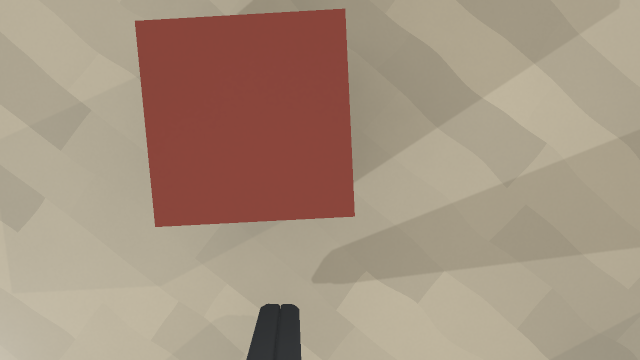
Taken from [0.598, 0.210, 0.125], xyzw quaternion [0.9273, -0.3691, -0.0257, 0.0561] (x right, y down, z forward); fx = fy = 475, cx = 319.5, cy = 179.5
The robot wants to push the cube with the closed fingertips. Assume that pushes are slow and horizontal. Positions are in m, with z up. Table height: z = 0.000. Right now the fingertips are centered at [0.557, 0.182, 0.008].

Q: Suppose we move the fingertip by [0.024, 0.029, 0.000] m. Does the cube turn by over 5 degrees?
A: No.

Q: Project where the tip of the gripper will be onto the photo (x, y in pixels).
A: [268, 163]
